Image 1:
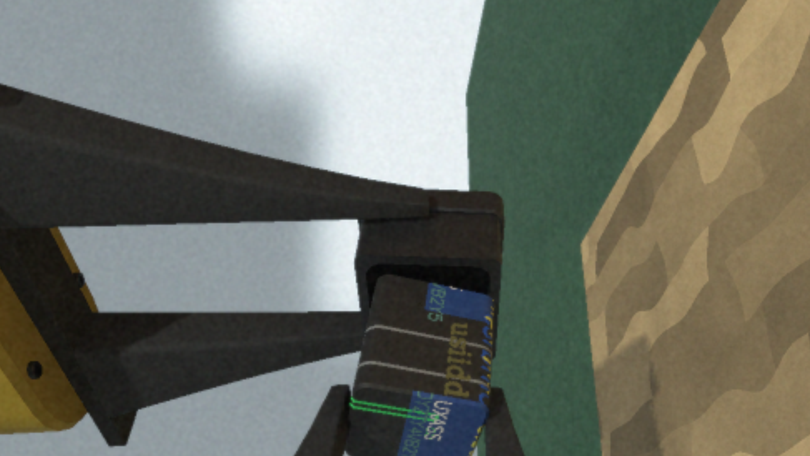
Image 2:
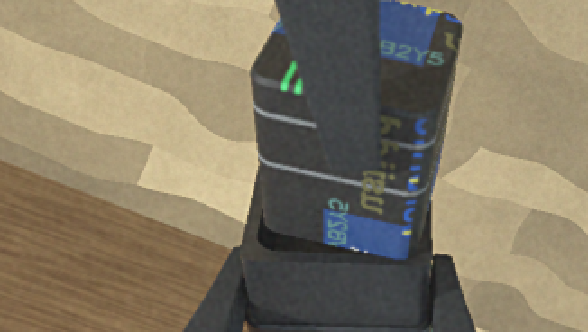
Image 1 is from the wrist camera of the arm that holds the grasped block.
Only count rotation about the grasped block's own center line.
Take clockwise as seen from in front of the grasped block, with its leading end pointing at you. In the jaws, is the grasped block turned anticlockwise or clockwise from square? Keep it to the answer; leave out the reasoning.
anticlockwise

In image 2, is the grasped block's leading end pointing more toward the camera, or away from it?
away

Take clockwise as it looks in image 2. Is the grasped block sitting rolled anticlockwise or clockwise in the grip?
clockwise

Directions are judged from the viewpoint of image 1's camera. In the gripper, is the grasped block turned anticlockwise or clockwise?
clockwise

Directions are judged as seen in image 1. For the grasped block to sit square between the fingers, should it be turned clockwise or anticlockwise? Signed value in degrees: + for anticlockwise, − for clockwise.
11
